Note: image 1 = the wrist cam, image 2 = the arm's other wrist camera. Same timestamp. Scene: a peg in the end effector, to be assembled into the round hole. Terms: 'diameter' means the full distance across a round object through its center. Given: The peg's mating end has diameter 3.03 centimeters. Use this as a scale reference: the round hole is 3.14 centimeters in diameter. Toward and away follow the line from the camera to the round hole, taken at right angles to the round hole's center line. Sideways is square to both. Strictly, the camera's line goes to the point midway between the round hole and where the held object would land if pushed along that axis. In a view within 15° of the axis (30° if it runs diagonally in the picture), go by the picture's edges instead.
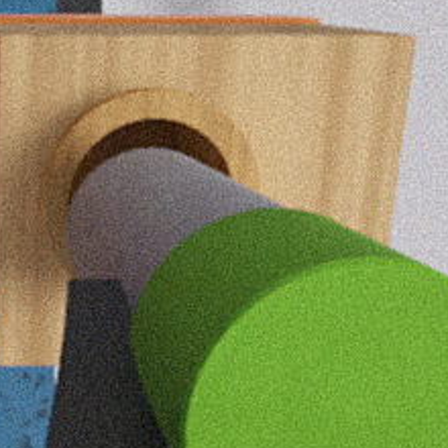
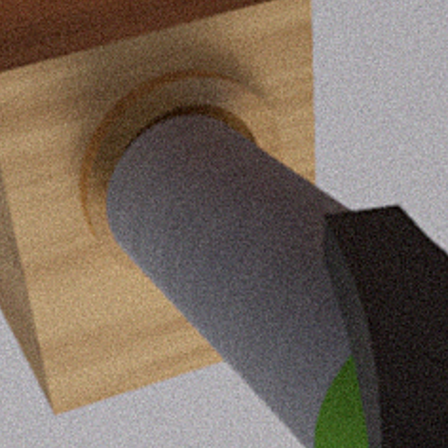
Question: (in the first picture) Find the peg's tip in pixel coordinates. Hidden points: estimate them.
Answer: (145, 228)

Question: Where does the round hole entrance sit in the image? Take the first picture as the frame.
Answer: (150, 201)

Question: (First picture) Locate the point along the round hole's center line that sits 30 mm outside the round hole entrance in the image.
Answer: (185, 236)

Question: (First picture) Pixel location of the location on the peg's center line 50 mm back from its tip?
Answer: (209, 289)

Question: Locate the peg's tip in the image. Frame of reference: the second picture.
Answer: (176, 190)

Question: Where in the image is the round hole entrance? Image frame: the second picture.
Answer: (187, 183)

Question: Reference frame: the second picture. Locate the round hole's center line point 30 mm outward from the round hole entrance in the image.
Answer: (255, 247)

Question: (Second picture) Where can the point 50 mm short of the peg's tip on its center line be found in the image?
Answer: (313, 309)

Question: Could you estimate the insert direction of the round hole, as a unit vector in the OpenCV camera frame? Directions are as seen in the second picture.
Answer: [-0.30, -0.52, 0.80]

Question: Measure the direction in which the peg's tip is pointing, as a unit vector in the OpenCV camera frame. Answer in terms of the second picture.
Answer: [-0.34, -0.51, 0.79]

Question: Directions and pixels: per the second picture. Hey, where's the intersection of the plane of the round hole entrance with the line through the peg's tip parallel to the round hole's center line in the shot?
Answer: (167, 181)

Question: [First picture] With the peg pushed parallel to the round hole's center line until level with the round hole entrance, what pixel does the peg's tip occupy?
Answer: (140, 223)

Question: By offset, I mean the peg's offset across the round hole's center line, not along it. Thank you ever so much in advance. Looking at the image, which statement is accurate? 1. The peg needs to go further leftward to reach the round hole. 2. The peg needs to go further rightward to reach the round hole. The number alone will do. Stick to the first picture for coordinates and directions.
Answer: 2

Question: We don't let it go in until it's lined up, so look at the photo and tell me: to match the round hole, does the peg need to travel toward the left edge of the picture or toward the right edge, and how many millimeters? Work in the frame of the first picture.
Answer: Toward the right edge, 2 mm

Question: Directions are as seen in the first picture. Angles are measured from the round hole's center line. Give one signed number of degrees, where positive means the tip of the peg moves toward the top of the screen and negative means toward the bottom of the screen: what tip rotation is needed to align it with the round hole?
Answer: 2

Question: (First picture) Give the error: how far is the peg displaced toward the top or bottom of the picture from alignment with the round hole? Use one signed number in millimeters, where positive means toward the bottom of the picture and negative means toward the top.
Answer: +4 mm
